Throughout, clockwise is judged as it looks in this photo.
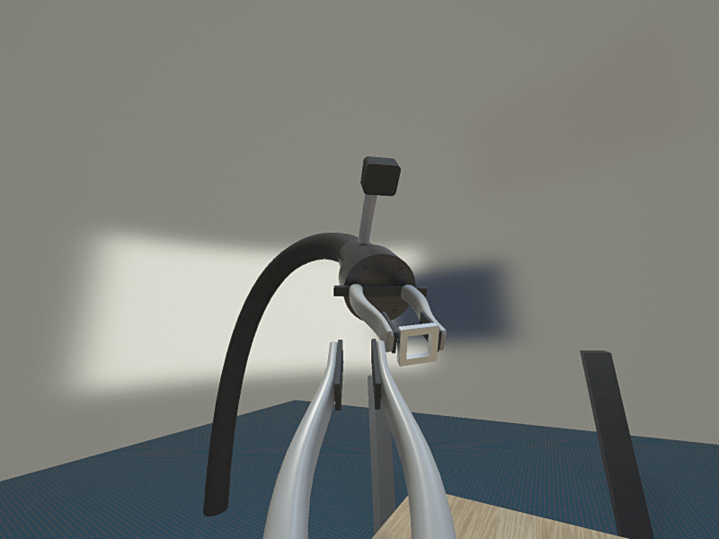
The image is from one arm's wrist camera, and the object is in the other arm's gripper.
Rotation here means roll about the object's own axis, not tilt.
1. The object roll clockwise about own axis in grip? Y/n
No
